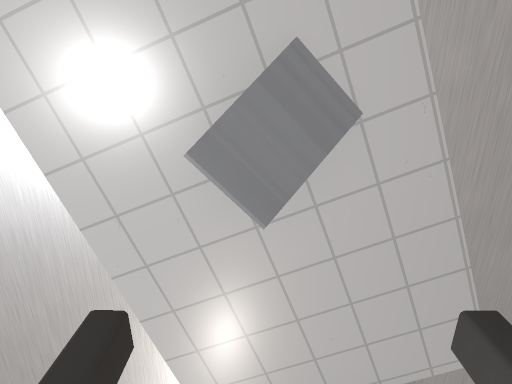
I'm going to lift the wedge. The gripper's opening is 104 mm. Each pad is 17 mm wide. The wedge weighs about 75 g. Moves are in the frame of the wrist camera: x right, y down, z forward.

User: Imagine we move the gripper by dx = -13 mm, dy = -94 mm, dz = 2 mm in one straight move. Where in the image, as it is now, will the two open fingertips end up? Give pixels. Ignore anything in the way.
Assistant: (95, 44) and (410, 41)

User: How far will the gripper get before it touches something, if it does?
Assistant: All the way
